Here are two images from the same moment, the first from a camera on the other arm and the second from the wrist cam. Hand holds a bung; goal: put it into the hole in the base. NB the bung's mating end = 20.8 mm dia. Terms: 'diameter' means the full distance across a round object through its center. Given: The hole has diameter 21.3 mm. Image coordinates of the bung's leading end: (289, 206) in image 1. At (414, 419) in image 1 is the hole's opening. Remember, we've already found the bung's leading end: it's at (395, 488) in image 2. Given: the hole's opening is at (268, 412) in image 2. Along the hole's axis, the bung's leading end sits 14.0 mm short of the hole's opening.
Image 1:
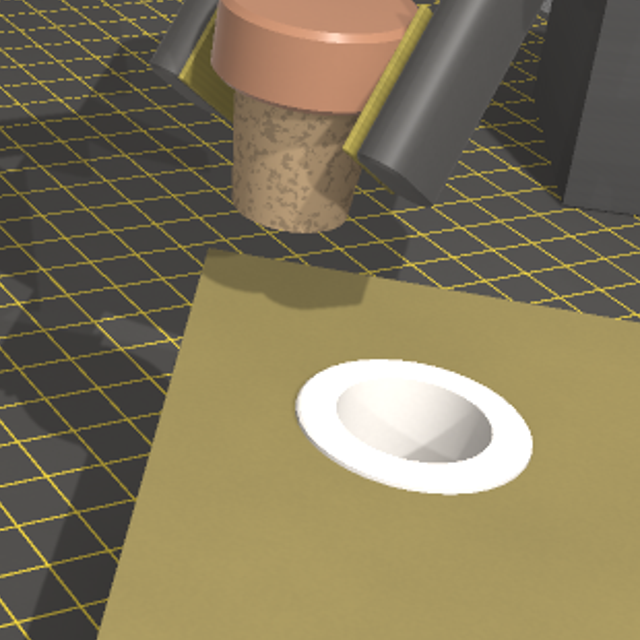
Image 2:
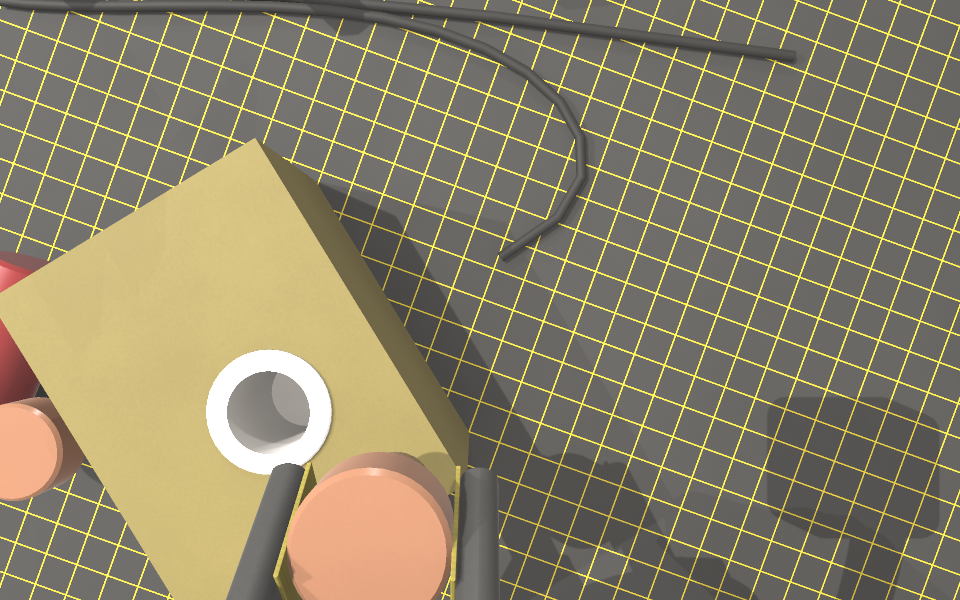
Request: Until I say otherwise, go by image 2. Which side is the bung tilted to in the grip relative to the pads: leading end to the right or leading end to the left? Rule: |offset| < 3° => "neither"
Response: neither
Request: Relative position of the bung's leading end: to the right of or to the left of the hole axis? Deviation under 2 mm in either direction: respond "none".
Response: right
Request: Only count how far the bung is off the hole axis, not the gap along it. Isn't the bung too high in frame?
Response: No
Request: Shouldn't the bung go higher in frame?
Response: Yes
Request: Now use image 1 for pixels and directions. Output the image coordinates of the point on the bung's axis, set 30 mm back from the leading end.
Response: (319, 18)
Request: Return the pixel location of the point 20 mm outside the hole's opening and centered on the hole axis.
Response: (439, 290)
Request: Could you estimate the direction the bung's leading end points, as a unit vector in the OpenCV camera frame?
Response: [-0.09, 0.91, 0.40]
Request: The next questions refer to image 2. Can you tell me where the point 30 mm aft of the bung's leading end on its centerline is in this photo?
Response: (371, 545)
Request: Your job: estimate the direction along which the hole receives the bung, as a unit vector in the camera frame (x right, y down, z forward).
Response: [0.00, -0.01, 1.00]
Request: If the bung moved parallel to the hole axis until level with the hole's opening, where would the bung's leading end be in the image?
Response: (403, 470)
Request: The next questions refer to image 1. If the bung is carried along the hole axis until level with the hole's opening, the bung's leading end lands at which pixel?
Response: (276, 288)
